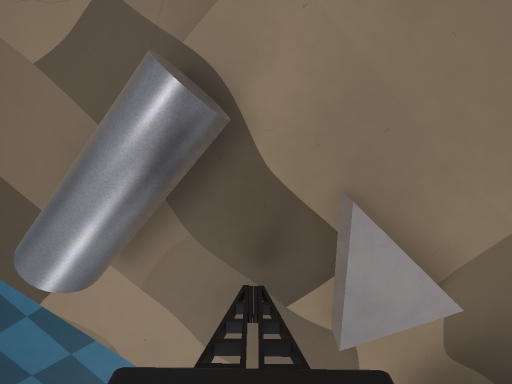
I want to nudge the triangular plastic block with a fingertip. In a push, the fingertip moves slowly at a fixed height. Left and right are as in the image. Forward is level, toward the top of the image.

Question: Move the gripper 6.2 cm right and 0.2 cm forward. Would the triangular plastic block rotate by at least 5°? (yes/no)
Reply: no

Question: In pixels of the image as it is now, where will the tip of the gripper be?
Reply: (375, 286)

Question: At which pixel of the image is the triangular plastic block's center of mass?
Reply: (378, 283)

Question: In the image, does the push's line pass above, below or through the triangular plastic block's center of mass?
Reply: Through it

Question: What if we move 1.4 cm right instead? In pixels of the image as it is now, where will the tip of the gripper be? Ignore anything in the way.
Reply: (281, 289)
